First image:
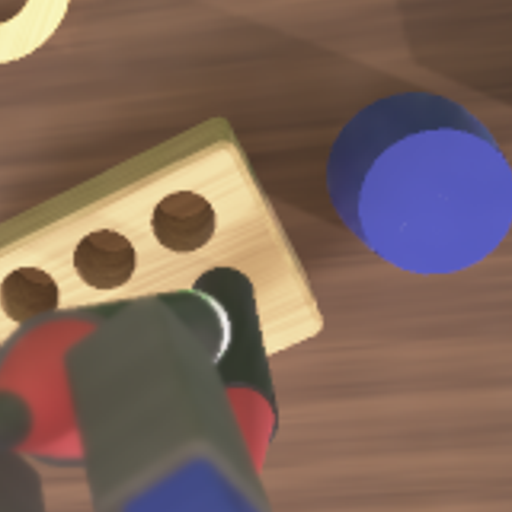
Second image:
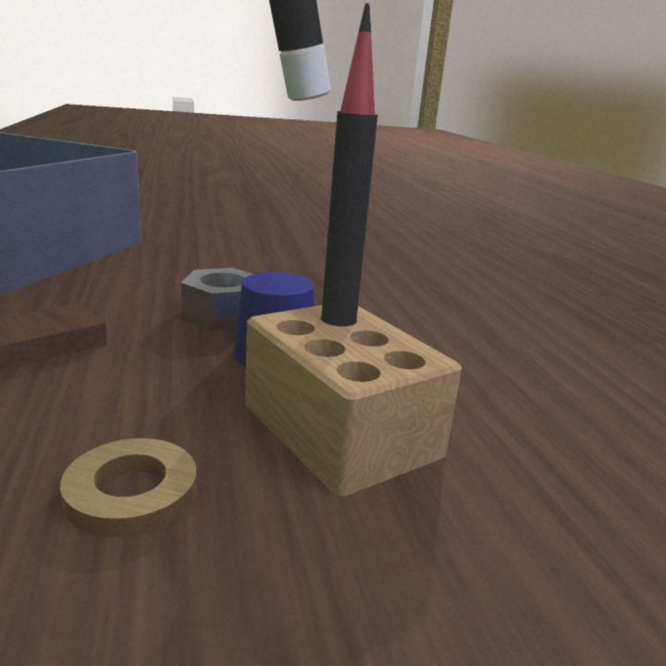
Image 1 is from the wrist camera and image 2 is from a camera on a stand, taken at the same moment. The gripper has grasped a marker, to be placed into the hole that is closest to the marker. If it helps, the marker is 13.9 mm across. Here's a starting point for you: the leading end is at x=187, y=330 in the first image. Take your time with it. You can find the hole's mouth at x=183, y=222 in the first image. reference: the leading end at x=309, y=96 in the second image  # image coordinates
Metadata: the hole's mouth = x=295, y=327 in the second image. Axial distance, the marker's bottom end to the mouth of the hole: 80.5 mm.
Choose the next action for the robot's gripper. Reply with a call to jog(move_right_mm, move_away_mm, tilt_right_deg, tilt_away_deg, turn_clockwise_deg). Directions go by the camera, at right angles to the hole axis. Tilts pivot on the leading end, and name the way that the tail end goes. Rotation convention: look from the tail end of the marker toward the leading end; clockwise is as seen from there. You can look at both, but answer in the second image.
jog(-0.1, 0.0, 14, 8, 0)
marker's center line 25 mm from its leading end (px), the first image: x=171, y=337
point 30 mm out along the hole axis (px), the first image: x=184, y=255
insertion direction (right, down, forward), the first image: [0.18, -0.29, 0.94]
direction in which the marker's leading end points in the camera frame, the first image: [0.29, -0.03, 0.96]
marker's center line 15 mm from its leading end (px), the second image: x=300, y=45
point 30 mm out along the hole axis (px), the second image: x=300, y=249
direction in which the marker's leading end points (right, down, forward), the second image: [0.16, 0.84, 0.51]
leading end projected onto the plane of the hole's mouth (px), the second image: x=295, y=327
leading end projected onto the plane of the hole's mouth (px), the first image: x=183, y=222
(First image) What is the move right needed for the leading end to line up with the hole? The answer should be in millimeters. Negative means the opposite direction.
0
